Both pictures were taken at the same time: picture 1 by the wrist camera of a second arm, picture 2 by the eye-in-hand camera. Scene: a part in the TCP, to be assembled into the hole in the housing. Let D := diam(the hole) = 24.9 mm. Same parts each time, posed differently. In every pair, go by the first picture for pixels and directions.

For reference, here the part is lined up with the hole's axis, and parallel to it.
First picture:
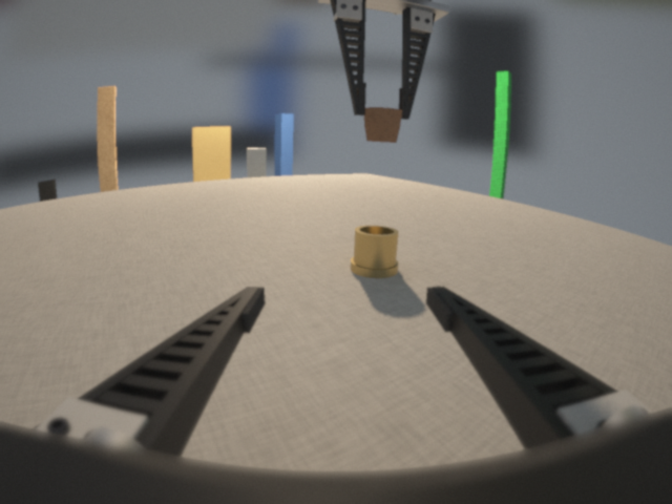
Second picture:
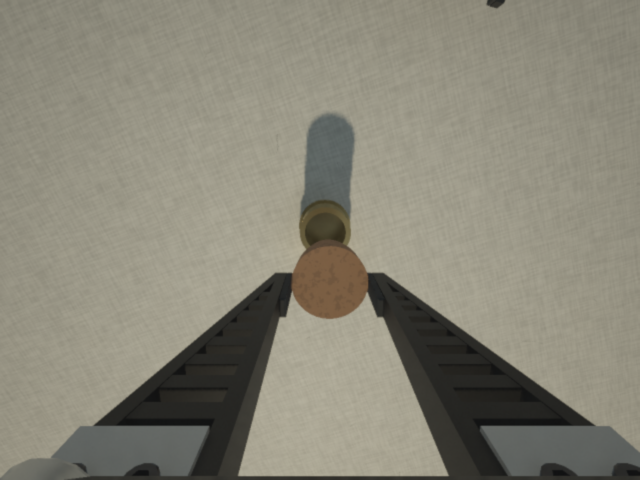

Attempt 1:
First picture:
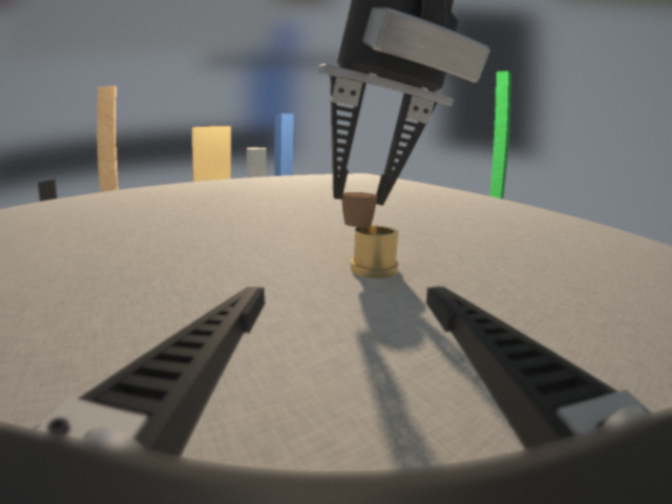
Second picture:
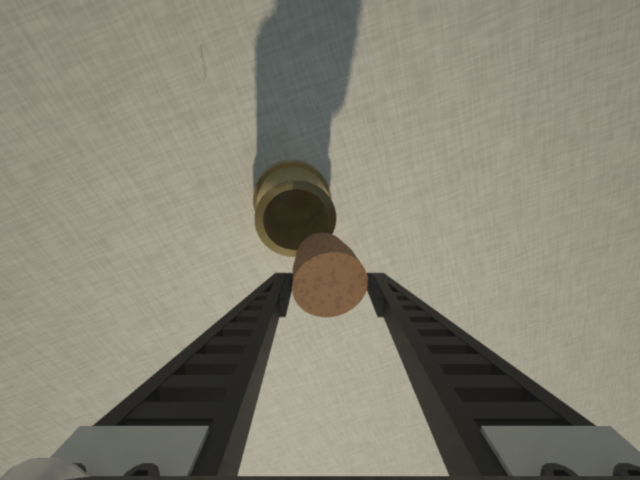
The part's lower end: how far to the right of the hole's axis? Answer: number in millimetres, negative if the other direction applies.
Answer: -13.9

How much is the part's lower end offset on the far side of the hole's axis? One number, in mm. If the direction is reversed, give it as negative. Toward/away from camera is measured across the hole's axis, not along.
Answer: 11.3

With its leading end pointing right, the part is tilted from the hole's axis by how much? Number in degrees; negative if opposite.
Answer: 0.0

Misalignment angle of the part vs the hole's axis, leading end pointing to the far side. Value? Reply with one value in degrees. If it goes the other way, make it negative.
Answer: 0.0
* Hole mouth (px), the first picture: (376, 230)

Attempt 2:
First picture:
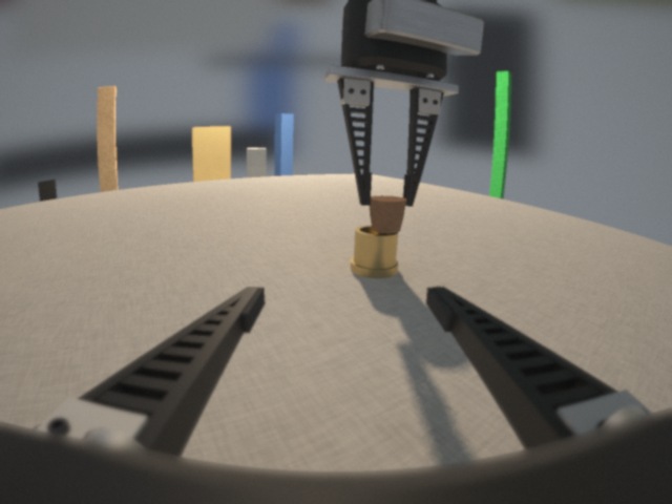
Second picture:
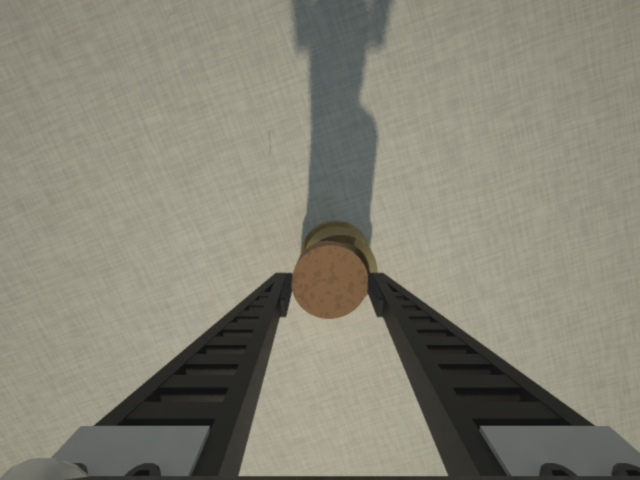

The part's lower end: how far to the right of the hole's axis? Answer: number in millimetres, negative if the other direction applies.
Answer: 6.6

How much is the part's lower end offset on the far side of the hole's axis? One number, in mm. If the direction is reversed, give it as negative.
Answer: -1.1

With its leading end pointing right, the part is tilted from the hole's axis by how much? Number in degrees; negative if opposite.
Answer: 1.1

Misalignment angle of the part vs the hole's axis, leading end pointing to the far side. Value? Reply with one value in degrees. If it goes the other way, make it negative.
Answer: 0.5
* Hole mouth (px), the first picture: (376, 230)
